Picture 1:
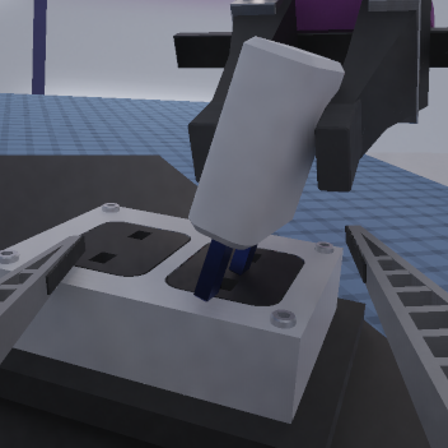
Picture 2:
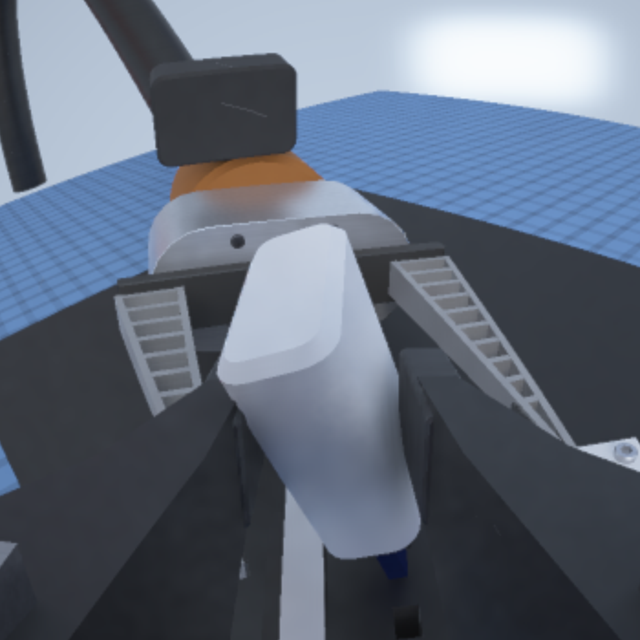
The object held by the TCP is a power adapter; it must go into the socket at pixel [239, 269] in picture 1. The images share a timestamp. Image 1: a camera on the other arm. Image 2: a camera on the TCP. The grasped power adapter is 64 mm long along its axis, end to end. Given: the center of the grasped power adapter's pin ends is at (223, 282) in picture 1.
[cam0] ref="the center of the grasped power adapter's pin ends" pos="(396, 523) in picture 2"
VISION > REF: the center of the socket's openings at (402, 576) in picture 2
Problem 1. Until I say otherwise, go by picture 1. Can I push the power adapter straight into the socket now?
No. Tilt the power adapter's upper end 13° left, pivoting on its tip. Roll it 4° counterclockwise, as seen from its upper end. Move the power adapter 4.2 mm right and 12.5 mm away from the camera. Then guide it straight in.
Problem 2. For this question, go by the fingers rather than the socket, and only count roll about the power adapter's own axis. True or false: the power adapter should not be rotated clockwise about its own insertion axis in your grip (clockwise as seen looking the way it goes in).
True
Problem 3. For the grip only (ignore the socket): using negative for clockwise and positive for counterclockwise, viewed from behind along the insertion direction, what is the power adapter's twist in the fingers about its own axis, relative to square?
-3°
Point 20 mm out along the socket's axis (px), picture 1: (245, 202)
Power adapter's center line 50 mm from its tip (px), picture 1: (283, 103)
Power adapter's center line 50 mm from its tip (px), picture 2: (314, 350)
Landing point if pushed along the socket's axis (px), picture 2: (397, 527)
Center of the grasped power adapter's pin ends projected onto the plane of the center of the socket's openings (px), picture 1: (222, 286)
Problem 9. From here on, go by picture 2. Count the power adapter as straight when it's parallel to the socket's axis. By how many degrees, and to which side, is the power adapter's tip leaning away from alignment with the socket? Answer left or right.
13 degrees, right
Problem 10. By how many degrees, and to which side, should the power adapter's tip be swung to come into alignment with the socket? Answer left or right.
13 degrees, left
